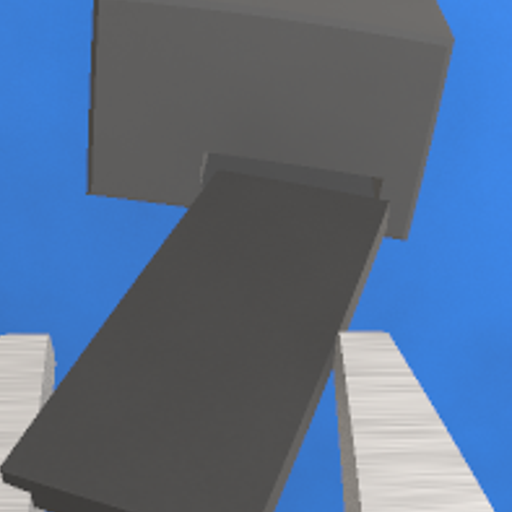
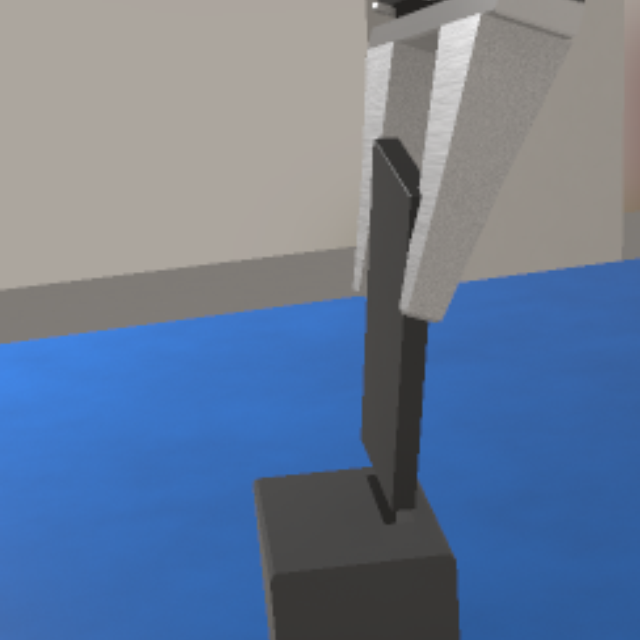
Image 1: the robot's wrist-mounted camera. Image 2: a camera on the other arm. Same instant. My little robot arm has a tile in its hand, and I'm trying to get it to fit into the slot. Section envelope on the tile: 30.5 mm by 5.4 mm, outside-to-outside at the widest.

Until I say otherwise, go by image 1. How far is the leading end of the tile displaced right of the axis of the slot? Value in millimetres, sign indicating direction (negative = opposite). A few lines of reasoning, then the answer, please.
Tip at [301, 197], slot at [291, 181]
Gap along the axis ≈ 5.2 mm
Pushed straight in, it lands at [302, 183]
Its miss has a component of 11.3 px right
Scale that way ≈ 5.65 px/mm
Offset = 11.3 / 5.65 = 2.0 mm
Final answer: 2.0
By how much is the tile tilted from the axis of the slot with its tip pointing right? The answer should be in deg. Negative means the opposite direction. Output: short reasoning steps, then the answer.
Tip at [301, 197]
50 mm back along its center line: [197, 383]
If it were straight, that would be at [292, 384]
The difference has a component of 95.8 px left
At about 7.83 px/mm, that's 95.8 / 7.83 = 12.2 mm
Its tail end leans asin(12.2 / 50) = 14° that way, so its tip points right
Final answer: 14
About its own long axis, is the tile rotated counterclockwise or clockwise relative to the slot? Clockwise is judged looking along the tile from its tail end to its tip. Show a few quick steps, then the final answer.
Across its tip, its midline runs from [218, 182] to [388, 214]
Matched to the slot, that would run from [218, 175] to [387, 221]
So it's rolled about 6° counterclockwise
Final answer: counterclockwise
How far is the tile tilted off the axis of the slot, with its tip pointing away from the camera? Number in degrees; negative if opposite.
-3
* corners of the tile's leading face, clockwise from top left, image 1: [218, 168], [390, 200], [386, 227], [218, 195]
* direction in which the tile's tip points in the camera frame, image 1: [0.37, -0.61, 0.70]
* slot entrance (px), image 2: [389, 497]
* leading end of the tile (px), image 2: [387, 473]
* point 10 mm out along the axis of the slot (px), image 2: [386, 457]
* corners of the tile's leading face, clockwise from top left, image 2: [360, 439], [382, 437], [415, 509], [391, 512]
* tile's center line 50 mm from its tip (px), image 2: [398, 276]
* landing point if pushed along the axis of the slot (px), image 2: [388, 494]
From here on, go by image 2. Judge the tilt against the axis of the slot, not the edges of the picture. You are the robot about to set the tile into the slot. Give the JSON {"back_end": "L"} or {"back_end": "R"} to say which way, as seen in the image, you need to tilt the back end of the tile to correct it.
{"back_end": "L"}
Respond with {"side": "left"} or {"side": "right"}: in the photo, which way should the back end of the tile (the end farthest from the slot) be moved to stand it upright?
{"side": "left"}
